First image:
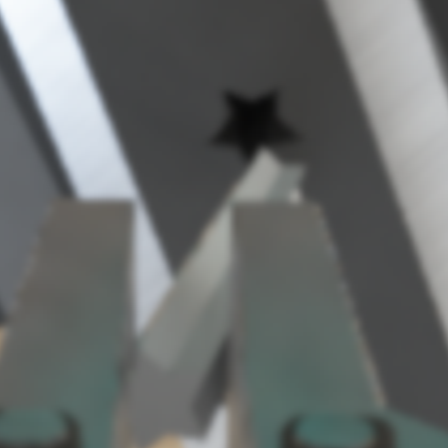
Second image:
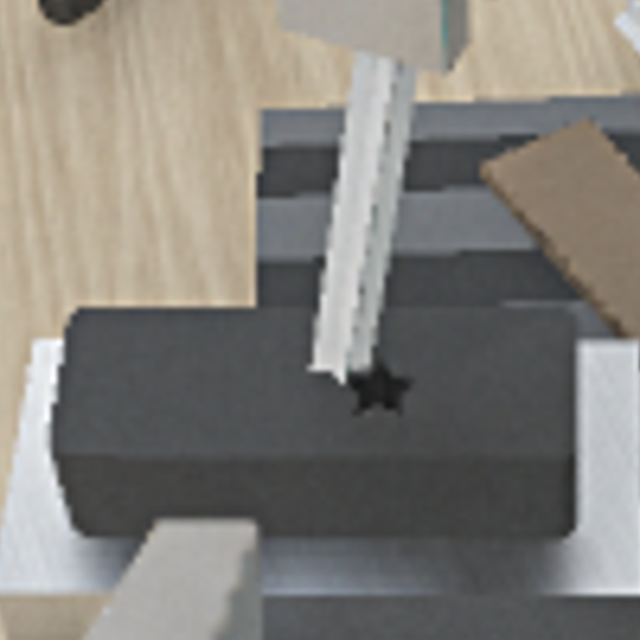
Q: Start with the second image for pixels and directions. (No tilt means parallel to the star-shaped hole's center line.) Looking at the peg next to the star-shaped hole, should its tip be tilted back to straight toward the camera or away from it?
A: Its tip should be tilted back away from the camera.
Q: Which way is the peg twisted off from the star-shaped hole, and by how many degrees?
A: Clockwise, 22°
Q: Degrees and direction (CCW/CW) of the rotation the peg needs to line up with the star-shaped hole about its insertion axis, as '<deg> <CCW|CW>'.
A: 22 CCW
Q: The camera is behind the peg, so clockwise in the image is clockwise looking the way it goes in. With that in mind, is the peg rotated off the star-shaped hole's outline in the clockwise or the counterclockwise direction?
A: It's rotated off in the clockwise direction.
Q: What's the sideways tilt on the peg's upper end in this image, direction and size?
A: Right, 10°
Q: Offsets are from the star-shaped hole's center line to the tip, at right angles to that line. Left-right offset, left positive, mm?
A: 5.7 mm
